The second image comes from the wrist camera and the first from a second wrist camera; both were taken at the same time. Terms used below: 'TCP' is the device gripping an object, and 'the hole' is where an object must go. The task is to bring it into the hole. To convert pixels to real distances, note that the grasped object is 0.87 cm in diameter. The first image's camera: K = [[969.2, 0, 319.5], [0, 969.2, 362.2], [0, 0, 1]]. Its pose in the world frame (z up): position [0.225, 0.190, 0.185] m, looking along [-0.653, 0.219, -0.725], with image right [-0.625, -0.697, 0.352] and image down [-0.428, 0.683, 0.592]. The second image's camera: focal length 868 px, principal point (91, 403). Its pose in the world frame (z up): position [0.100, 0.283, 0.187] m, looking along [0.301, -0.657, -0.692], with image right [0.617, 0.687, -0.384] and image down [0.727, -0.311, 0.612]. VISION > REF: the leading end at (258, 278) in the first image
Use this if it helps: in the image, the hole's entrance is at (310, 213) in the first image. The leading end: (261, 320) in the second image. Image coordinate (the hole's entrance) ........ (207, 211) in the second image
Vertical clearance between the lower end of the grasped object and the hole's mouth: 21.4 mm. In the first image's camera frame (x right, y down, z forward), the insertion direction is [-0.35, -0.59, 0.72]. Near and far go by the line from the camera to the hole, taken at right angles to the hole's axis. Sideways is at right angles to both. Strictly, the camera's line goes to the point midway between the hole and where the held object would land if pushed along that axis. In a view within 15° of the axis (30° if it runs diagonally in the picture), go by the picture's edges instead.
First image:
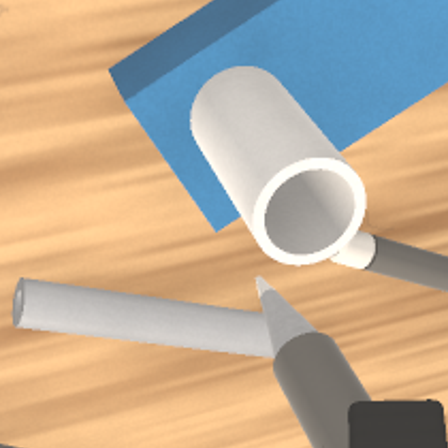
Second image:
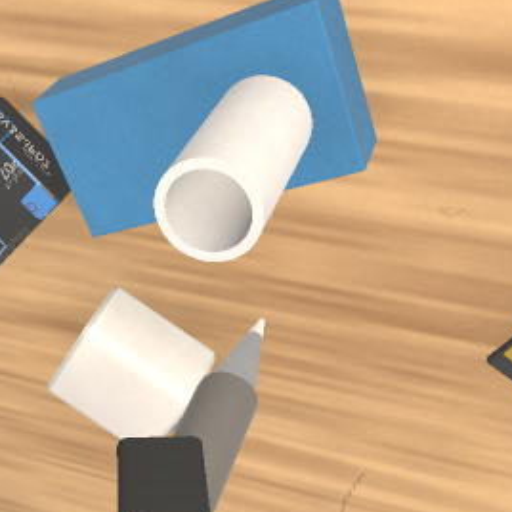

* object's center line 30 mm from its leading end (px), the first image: (336, 413)
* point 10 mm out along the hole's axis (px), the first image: (332, 244)
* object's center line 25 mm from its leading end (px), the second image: (215, 422)
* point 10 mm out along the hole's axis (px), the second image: (190, 239)
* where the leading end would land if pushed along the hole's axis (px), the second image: (292, 252)
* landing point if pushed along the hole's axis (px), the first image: (216, 205)
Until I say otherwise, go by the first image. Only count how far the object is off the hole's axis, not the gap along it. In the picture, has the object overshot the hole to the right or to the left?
It has overshot to the left.
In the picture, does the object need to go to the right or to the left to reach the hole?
It needs to go to the right.
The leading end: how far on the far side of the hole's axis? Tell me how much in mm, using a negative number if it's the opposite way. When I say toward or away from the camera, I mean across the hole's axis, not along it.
-11.0
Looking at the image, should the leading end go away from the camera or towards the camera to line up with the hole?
away
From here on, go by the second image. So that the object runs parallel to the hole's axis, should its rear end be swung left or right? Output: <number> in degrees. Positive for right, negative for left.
0
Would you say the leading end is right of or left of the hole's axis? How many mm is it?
right, 16.2 mm
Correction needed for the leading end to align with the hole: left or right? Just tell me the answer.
left
